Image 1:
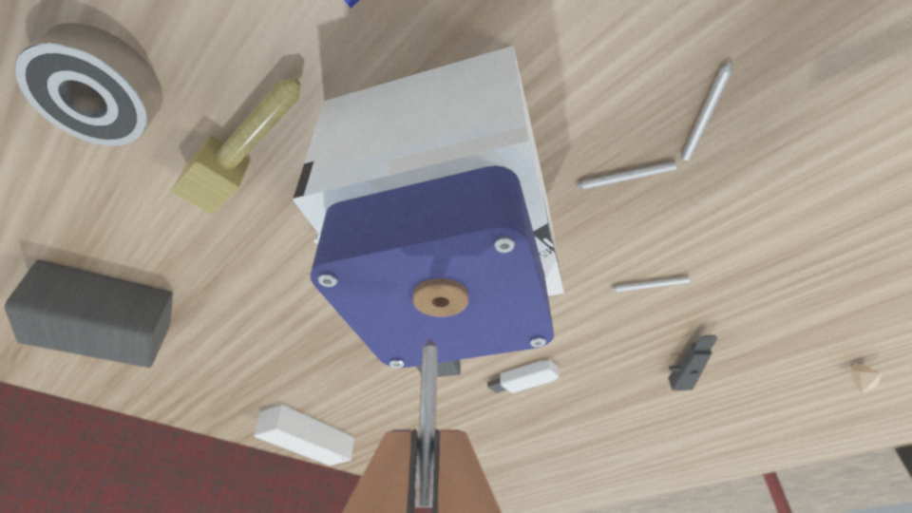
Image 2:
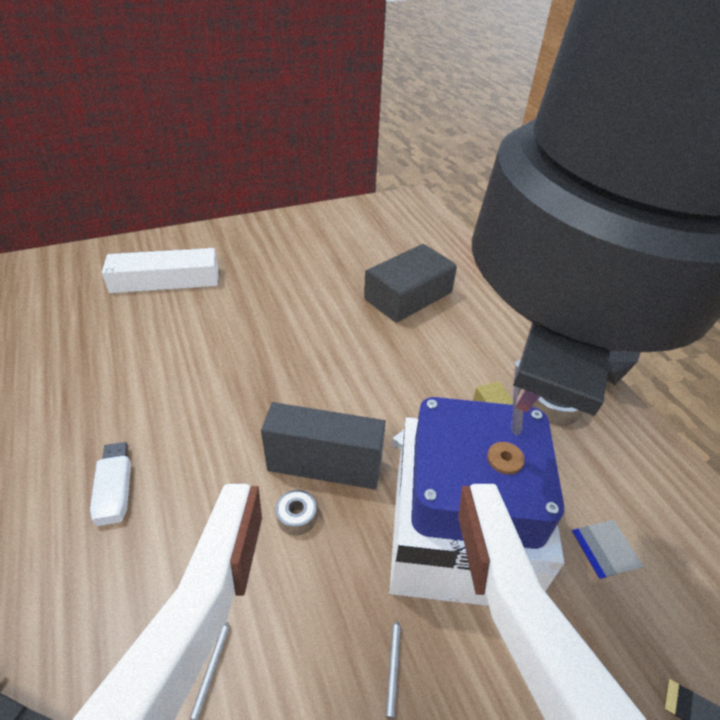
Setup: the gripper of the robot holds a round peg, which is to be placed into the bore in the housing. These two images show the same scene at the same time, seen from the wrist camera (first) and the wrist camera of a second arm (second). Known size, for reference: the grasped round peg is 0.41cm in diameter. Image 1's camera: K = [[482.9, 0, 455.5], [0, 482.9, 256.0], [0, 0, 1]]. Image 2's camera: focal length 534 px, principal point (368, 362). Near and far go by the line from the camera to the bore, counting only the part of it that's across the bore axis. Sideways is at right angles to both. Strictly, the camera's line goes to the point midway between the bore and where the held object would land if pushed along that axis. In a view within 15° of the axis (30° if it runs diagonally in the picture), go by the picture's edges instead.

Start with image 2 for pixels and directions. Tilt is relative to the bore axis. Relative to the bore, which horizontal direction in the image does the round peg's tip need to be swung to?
Left

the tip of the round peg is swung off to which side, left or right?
right

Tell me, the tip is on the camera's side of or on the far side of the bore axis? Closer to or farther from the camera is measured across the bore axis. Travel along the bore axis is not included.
far side

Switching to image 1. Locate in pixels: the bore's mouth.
(440, 302)

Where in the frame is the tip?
(430, 339)

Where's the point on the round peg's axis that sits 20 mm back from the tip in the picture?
(427, 419)

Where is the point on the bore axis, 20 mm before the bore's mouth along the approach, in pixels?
(438, 368)

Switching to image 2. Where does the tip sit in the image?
(516, 434)

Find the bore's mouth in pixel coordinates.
(506, 455)

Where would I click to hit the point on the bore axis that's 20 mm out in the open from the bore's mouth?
(517, 426)

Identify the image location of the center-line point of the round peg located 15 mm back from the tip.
(517, 408)

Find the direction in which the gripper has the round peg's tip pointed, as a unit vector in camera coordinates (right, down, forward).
[0.13, 0.76, 0.64]

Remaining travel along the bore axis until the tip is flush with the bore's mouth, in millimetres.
12.1 mm

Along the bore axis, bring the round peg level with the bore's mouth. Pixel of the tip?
(509, 452)

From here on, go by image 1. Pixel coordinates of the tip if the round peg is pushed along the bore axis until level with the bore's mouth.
(432, 300)
